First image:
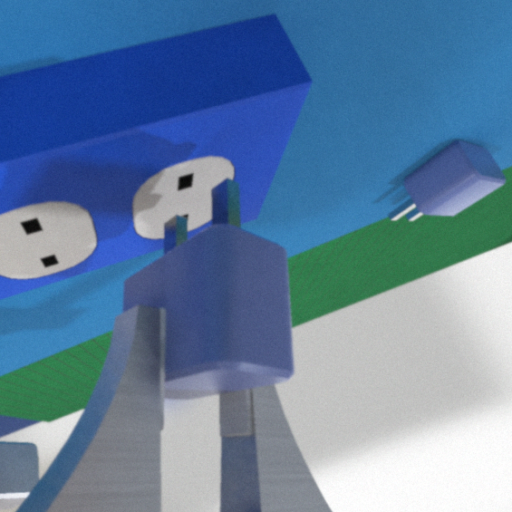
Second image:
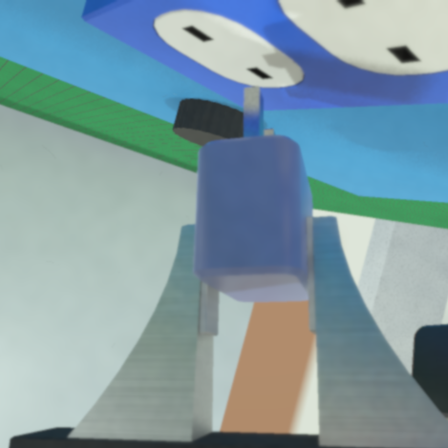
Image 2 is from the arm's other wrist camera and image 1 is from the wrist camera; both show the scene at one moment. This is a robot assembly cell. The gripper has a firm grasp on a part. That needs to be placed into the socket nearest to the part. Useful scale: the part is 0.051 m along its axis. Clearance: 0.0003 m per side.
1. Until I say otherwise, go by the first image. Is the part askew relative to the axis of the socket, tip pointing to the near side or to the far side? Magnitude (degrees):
far side, 6°

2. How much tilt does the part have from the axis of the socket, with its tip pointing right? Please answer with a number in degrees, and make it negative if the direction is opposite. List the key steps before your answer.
Tip at [198, 203]
50 mm back along its center line: [199, 384]
If it were straight, that would be at [272, 371]
The difference has a component of 71.1 px left
At about 4.07 px/mm, that's 71.1 / 4.07 = 17.5 mm
Its rear end leans asin(17.5 / 50) = 20° that way, so its tip points right
Answer: 20

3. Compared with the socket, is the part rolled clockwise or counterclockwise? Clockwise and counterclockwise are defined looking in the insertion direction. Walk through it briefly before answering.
Across its tip, its midline runs from [193, 200] to [204, 205]
Matched to the socket, that would run from [191, 203] to [206, 203]
So it's rolled about 33° clockwise
Answer: clockwise

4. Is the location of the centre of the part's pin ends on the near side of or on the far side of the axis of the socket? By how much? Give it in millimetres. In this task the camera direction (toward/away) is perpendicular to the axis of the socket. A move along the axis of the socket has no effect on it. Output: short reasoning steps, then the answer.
The first image: tip at [198, 203], socket at [183, 202]
The second image: tip at [262, 114], socket at [230, 55]
Let g be the gap along the axis, d the offset away from the first image's camera, and s the offset to the right in the first image
s ≈ 4.1 mm
In the first image it looks 1.8 mm out along the axis: 0.88 g + 0.48 d - 0.01 s = 1.8
In the second image it looks 12.9 mm across the axis (right is positive): -0.95 d - 0.31 s = 12.9
Solving: g = 10.2 mm, d = -14.9 mm
Answer: near side, 14.9 mm
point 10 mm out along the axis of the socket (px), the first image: [194, 230]
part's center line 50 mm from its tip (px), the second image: [262, 287]
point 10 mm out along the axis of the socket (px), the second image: [220, 91]
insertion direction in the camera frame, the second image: [0.26, -0.97, 0.03]
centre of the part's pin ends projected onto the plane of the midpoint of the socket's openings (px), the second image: [271, 80]
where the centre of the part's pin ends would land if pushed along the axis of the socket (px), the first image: [185, 172]

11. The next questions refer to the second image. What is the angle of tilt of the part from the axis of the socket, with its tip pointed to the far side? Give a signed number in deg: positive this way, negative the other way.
17
